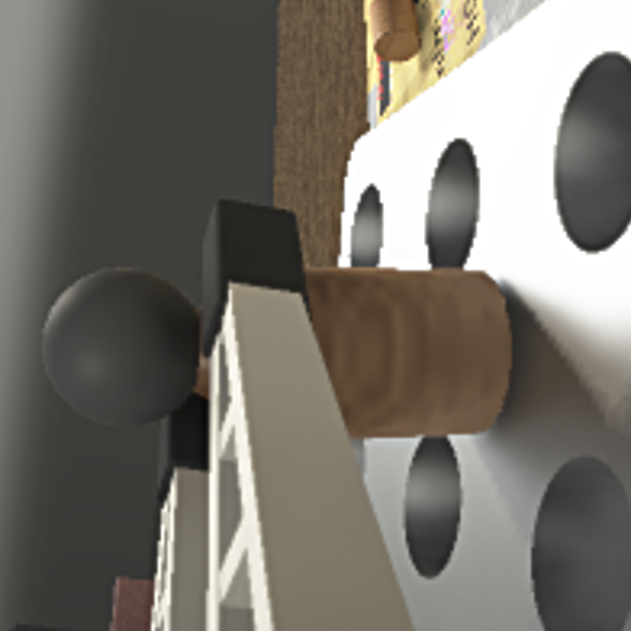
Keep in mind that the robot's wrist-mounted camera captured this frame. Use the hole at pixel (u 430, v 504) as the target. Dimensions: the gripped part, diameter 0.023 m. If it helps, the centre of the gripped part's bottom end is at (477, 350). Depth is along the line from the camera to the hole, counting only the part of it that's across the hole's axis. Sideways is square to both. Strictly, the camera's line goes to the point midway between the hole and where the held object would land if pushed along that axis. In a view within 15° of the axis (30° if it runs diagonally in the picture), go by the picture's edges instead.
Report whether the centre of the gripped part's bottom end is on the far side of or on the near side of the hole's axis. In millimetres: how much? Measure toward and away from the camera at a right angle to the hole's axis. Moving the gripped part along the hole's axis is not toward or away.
near side, 16.7 mm
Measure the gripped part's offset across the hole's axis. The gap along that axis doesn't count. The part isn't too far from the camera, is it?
No, it isn't.
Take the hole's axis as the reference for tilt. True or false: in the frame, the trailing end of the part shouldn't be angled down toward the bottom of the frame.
True
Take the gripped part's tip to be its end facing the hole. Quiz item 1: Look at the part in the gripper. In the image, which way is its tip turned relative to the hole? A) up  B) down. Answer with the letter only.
A
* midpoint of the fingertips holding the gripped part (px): (225, 310)
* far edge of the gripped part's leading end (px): (448, 356)
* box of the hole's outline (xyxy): [404, 429, 461, 578]
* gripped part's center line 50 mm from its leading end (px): (104, 345)
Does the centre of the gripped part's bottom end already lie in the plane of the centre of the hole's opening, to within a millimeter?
yes
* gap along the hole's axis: 0.9 mm
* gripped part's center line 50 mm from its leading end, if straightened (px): (106, 320)
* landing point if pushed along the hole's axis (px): (483, 351)
